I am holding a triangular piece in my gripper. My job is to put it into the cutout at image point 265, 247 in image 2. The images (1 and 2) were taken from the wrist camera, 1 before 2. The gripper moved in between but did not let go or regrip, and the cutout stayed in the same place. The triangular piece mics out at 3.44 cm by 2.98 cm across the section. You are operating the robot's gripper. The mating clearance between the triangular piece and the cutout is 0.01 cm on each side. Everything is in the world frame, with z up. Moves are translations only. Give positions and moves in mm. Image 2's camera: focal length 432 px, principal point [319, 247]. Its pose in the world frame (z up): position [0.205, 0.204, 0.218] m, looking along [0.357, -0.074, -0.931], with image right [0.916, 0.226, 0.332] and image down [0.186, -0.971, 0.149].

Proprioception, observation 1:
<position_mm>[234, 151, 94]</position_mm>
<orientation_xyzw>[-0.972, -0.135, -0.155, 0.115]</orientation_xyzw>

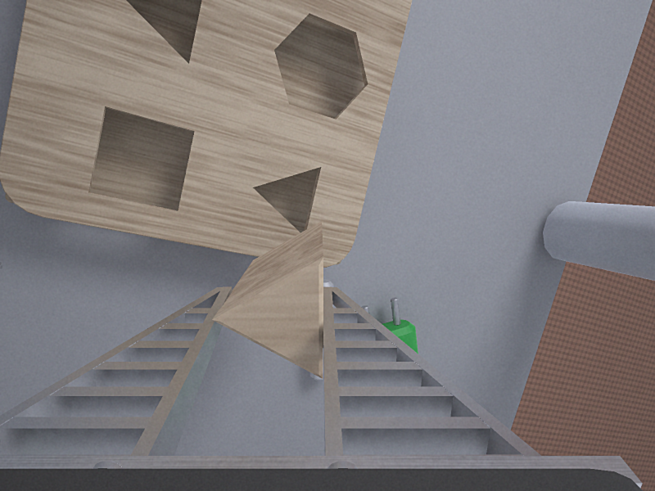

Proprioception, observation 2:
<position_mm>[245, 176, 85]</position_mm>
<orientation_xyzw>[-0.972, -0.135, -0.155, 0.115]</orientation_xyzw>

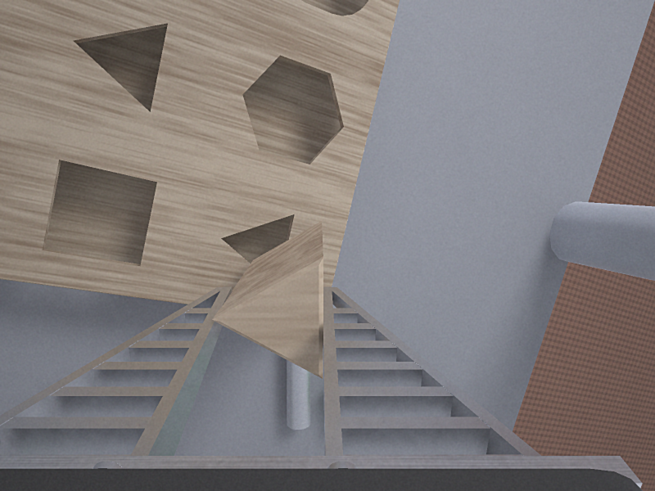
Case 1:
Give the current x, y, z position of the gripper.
[245, 176, 85]
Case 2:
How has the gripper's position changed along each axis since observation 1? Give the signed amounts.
[11, 25, -9]
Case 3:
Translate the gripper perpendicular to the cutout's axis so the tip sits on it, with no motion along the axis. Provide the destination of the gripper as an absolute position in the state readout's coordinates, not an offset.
[232, 177, 85]
